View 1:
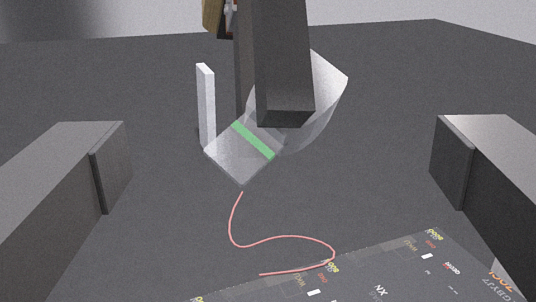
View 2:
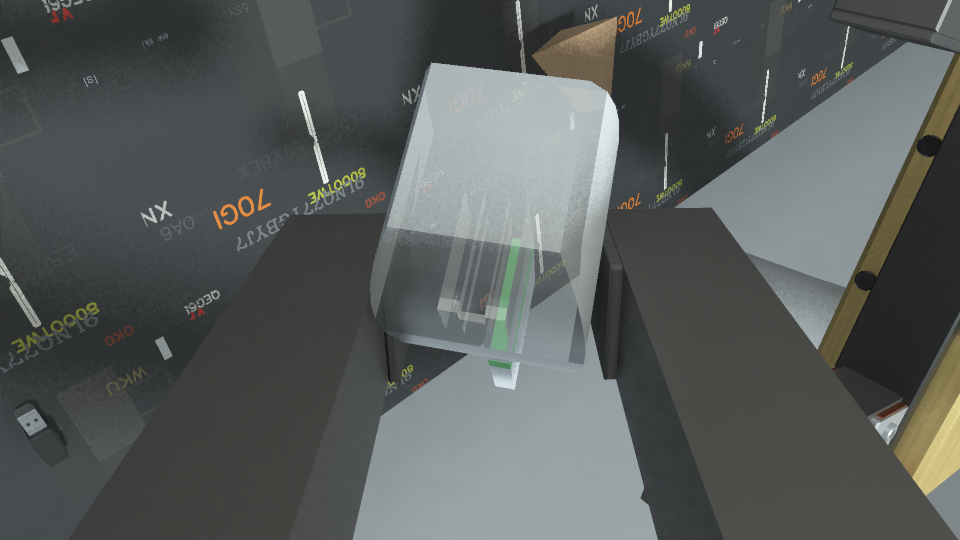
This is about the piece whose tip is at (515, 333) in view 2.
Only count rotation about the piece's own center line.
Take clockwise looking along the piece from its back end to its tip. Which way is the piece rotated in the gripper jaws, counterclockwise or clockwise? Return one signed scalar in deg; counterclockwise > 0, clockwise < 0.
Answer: -12

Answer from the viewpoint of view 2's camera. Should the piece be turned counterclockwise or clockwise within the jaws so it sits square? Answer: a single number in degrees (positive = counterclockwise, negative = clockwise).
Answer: 12
